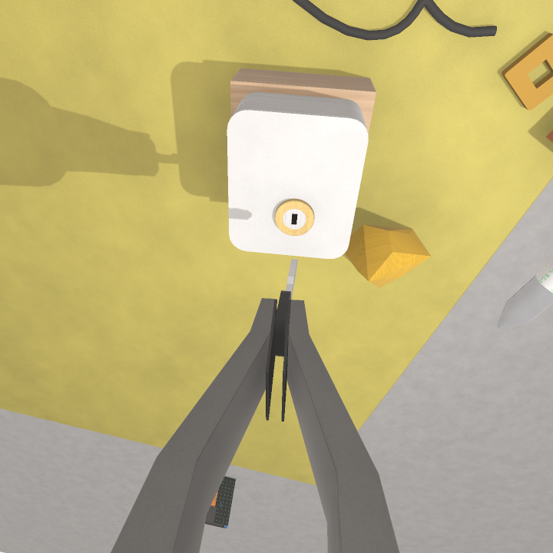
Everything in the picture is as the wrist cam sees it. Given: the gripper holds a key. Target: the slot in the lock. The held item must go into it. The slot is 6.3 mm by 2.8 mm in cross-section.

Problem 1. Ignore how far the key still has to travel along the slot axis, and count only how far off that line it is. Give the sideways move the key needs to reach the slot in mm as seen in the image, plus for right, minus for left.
-2.2 mm
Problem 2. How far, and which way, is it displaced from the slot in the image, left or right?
2.2 mm right
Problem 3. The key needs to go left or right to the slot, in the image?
Left
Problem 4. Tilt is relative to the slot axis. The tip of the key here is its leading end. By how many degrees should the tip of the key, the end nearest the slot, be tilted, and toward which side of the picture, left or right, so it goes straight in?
3° to the left
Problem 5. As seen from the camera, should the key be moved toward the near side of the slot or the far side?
near
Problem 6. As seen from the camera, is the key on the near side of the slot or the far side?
far
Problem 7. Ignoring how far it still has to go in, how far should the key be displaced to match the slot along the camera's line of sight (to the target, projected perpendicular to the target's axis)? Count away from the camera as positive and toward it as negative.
-1.0 mm
